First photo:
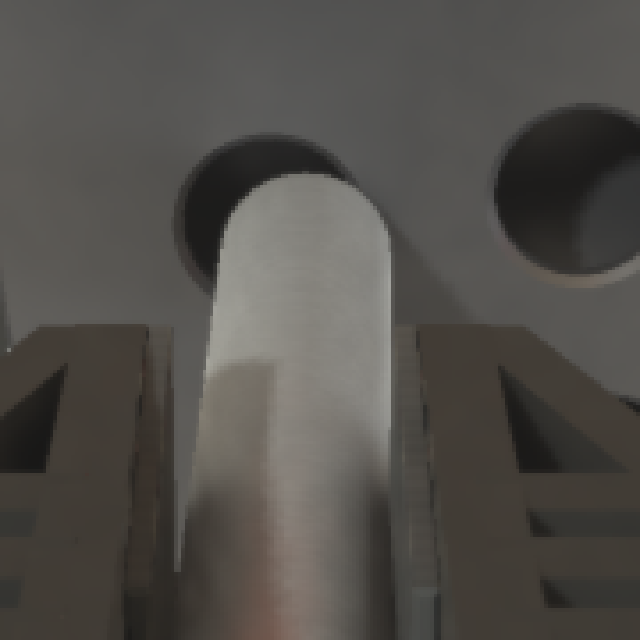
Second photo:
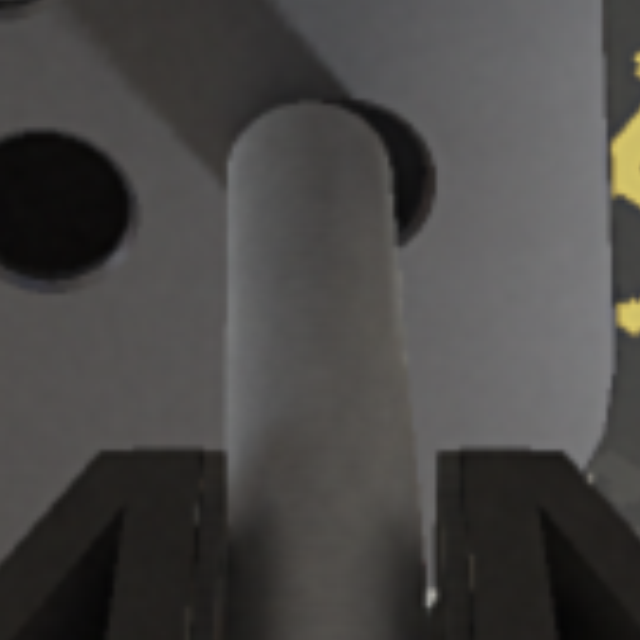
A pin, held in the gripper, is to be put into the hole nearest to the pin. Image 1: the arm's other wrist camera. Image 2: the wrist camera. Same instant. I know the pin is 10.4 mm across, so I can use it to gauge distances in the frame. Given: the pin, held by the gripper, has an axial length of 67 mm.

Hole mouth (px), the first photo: (270, 226)
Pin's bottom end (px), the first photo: (305, 253)
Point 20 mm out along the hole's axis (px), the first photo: (267, 359)
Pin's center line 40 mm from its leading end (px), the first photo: (289, 534)
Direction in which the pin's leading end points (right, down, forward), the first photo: [0.03, -0.45, 0.89]
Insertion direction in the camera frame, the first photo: [0.01, -0.47, 0.88]
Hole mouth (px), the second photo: (342, 184)
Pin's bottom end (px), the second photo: (308, 175)
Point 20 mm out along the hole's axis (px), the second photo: (346, 348)
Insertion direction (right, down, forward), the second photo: [-0.01, -0.63, 0.78]
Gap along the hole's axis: 1 mm
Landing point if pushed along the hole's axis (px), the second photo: (308, 166)
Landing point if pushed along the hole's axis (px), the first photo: (305, 246)
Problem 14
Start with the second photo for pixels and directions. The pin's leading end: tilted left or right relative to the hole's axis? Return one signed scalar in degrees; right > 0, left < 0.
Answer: -1
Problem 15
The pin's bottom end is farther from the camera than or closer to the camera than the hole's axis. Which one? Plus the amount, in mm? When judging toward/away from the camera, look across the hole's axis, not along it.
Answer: Closer, 1 mm
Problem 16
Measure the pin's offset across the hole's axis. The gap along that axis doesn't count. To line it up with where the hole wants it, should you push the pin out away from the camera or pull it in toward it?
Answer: Push out
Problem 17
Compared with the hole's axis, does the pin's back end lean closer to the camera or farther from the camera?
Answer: Farther
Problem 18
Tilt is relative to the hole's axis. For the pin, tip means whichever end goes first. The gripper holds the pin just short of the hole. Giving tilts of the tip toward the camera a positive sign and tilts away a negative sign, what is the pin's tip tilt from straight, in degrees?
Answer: +2°
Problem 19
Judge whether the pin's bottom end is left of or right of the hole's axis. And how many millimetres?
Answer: Left, 2 mm
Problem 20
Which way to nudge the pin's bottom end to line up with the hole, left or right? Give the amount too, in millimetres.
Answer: Right, 2 mm
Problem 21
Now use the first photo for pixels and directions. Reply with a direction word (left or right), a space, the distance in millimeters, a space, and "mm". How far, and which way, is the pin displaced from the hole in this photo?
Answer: right 2 mm
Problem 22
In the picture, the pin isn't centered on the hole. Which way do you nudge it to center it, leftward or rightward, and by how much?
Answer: Leftward, 2 mm
